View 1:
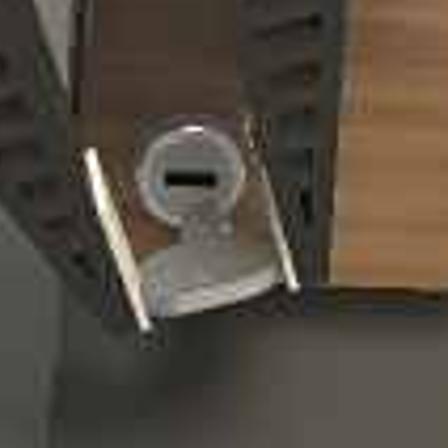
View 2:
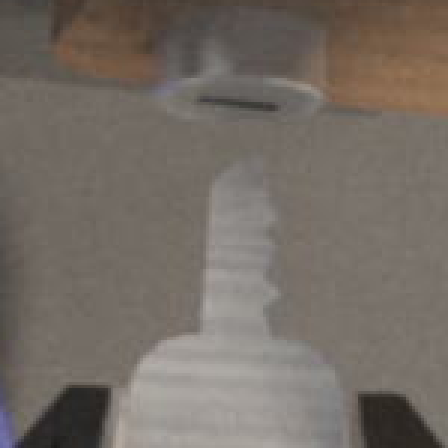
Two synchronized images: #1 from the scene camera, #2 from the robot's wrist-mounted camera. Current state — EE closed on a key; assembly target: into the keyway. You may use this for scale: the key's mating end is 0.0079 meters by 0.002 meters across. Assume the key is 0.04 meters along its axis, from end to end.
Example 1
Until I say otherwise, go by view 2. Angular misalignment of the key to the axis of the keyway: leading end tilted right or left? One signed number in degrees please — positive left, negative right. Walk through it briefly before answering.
Leading end at (252, 161)
20 mm back along its center line: (239, 354)
If it were straight, that would be at (248, 356)
The difference has a component of 8.8 px left
At about 10.06 px/mm, that's 8.8 / 10.06 = 0.9 mm
Its tail end leans asin(0.9 / 20) = 3° that way, so its leading end points right
So: -3
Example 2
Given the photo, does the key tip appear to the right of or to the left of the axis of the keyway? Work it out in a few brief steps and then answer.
Leading end at (252, 161), keyway at (238, 102)
Gap along the axis ≈ 5.4 mm
Pushed straight in, it lands at (253, 110)
Its miss has a component of 14.8 px right
Scale that way ≈ 9.8 px/mm
Offset = 14.8 / 9.8 = 1.5 mm
So: Right
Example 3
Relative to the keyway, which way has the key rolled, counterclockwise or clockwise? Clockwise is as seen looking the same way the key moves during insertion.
Counterclockwise
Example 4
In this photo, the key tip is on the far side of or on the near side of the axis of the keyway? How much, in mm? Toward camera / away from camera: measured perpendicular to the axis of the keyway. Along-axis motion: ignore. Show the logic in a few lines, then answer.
View 2: leading end at (252, 161), keyway at (238, 102)
View 1: leading end at (206, 204), keyway at (190, 179)
Let g be the gap along the axis, d the offset away from view 2's camera, and s the offset to the right in view 2
s ≈ 1.5 mm
In view 2 it looks 5.9 mm out along the axis: 0.96 g + 0.27 d = 5.9
In view 1 it looks 4.5 mm out along the axis: 0.36 g + 0.93 d - 0.08 s = 4.5
Solving: g = 5.3 mm, d = 2.9 mm
So: 2.9 mm to the far side
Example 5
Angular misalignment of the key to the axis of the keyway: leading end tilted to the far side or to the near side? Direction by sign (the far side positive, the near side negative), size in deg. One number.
2
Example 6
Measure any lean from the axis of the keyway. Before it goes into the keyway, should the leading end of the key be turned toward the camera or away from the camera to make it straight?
toward
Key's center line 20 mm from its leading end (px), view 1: (209, 249)
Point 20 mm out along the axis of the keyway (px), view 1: (199, 225)
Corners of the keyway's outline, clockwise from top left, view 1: (164, 170), (218, 172), (216, 188), (163, 185)
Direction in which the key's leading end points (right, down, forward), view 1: [-0.03, -0.35, 0.93]
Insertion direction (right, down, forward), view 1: [-0.08, -0.38, 0.92]
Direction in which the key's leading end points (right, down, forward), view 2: [0.07, -0.96, 0.26]
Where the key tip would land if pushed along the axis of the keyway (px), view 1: (204, 192)
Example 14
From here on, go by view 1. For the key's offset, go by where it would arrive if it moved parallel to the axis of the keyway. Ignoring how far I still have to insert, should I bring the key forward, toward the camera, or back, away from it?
I should bring it forward.
